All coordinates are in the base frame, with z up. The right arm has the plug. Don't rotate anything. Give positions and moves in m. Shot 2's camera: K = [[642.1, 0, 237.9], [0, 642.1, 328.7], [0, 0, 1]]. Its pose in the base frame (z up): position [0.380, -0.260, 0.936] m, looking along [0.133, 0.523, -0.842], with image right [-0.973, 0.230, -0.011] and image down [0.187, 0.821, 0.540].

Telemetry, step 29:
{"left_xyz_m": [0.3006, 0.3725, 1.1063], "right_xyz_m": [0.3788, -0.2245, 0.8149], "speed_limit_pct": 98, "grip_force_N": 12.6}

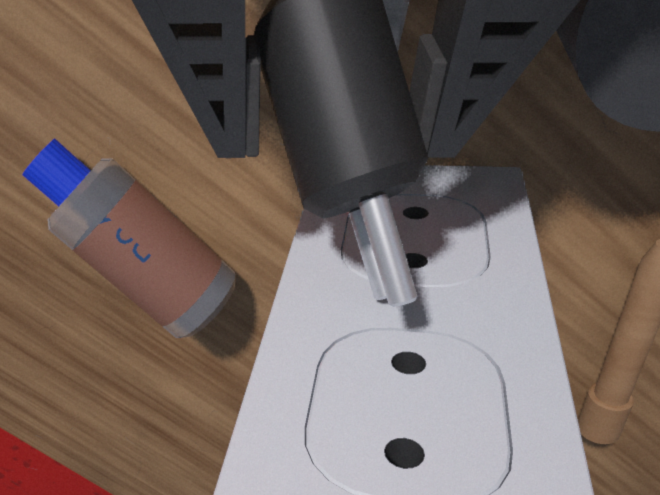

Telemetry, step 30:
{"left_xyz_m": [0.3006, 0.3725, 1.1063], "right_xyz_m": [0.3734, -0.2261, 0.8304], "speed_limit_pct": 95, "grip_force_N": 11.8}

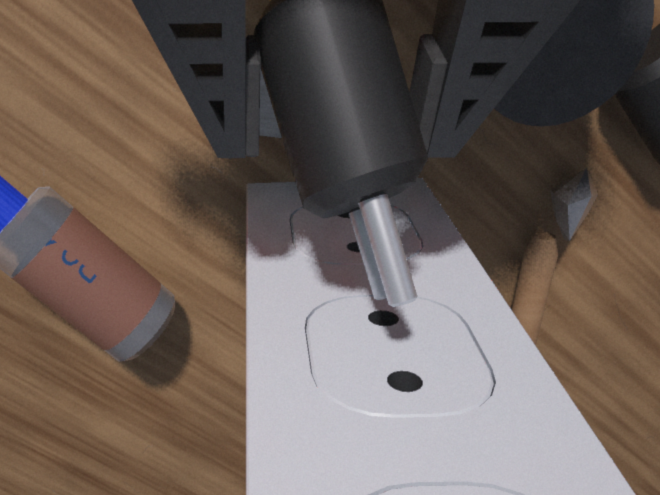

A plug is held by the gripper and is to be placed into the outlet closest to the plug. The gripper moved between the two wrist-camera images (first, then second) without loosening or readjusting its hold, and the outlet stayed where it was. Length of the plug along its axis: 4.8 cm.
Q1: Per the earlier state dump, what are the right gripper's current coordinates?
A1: [0.3734, -0.2261, 0.8304]
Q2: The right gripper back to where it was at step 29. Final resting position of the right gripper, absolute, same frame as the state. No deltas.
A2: [0.3788, -0.2245, 0.8149]
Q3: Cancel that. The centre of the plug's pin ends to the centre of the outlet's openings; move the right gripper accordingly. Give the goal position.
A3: [0.3747, -0.2175, 0.8315]
